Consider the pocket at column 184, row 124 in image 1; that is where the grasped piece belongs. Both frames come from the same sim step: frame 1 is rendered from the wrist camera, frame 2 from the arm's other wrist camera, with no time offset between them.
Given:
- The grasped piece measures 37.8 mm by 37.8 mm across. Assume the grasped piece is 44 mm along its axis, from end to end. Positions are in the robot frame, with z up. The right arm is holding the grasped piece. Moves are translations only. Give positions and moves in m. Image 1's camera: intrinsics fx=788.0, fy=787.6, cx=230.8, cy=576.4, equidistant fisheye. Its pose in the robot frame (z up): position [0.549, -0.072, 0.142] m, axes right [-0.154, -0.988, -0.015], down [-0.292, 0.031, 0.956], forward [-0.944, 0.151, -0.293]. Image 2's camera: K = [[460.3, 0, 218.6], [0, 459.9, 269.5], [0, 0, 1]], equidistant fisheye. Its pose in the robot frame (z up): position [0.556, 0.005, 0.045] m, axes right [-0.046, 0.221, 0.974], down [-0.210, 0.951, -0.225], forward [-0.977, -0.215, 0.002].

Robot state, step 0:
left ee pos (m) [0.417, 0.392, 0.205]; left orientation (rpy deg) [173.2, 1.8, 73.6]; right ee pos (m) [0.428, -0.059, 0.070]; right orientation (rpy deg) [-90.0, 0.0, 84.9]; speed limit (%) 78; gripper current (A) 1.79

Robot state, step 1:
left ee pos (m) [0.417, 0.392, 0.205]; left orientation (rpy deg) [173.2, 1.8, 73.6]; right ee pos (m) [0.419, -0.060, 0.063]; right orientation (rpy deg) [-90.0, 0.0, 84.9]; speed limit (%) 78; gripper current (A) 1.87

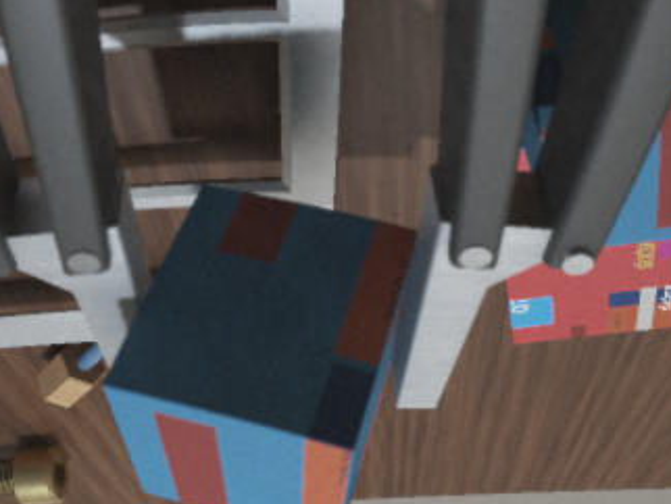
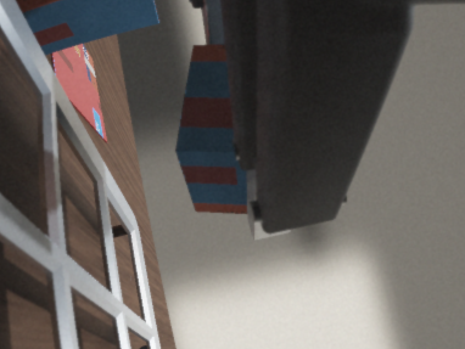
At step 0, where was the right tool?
[0.428, -0.059, 0.070]
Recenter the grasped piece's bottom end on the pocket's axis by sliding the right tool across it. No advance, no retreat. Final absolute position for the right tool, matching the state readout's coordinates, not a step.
[0.432, -0.038, 0.063]
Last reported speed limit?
78%
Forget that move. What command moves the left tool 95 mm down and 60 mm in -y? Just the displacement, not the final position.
[0.000, -0.060, -0.095]
